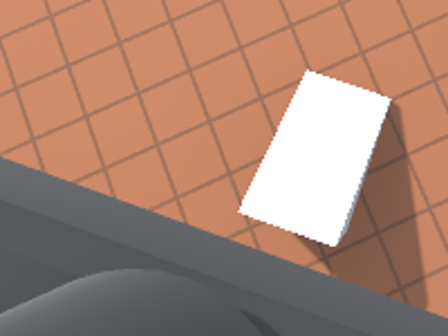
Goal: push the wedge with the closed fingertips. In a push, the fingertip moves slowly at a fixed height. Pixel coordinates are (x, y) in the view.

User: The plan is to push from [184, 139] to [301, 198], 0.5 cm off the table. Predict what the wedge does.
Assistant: It slides, and turns counterclockwise by about 20° (seen from above).
